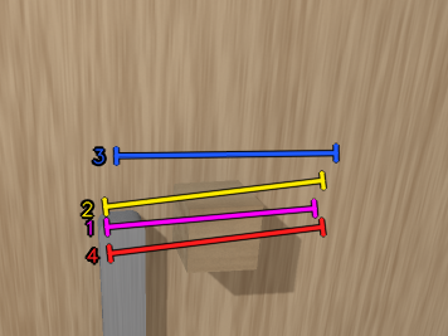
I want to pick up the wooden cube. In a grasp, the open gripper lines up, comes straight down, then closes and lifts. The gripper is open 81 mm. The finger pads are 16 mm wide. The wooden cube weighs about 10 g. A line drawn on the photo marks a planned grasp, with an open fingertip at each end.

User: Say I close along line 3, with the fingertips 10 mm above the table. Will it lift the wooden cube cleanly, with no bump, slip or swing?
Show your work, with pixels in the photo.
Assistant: Open fingertips: [116, 156] and [336, 153]
Way in: clear.
Between the pads: nothing. They close 6 mm to the side of it.
Answer: No
